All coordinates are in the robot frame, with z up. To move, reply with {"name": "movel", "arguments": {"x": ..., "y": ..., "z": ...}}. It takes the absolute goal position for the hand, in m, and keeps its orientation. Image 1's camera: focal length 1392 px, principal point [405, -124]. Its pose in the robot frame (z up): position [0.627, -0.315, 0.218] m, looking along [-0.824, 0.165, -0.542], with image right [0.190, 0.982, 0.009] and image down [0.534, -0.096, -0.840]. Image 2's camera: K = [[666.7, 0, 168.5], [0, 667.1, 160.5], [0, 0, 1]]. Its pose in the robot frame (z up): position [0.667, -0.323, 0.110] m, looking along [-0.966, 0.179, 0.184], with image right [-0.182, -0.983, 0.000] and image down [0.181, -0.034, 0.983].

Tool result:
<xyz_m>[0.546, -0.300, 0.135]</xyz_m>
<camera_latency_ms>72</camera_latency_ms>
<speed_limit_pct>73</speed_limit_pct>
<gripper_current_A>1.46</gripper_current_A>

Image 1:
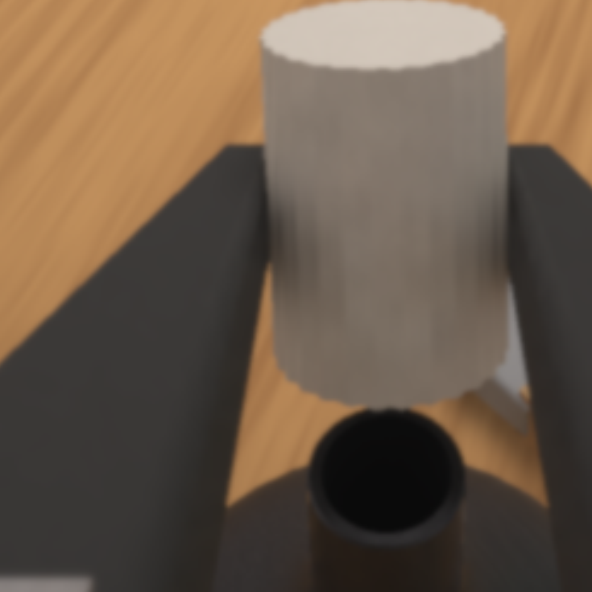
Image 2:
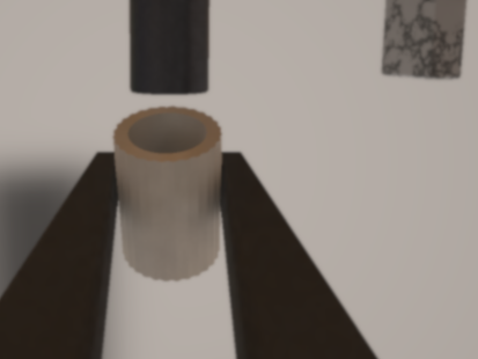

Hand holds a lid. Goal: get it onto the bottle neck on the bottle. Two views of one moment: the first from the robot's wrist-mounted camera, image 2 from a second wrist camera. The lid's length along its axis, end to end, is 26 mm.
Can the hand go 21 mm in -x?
{"name": "movel", "arguments": {"x": 0.525, "y": -0.300, "z": 0.135}}
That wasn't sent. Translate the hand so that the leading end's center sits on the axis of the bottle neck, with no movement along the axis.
{"name": "movel", "arguments": {"x": 0.552, "y": -0.301, "z": 0.135}}
